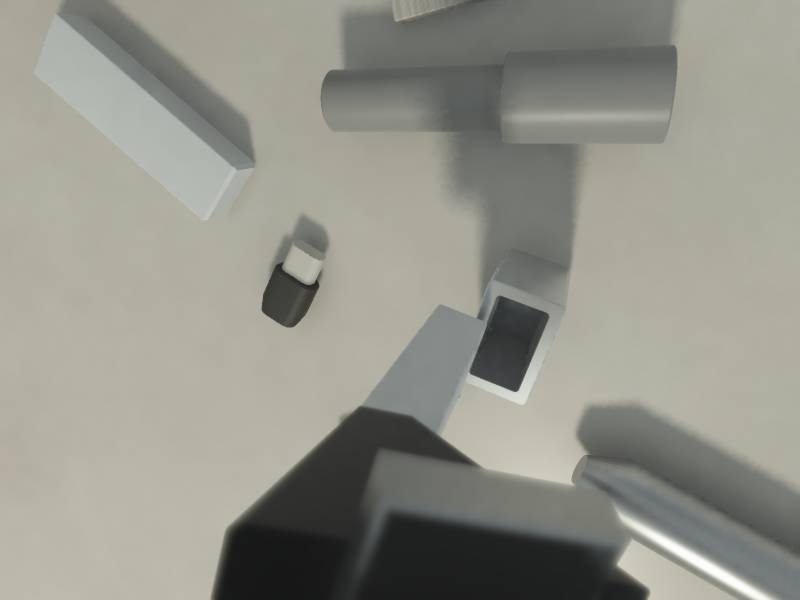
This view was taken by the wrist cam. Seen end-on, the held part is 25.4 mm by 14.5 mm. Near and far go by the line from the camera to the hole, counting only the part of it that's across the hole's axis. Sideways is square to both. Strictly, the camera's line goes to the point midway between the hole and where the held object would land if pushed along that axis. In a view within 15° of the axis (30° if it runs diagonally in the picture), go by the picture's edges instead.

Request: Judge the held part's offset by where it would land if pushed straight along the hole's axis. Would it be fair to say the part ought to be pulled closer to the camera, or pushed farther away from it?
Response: pulled
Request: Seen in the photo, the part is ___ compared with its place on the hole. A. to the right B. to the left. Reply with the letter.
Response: B
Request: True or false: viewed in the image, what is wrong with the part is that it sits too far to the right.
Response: False
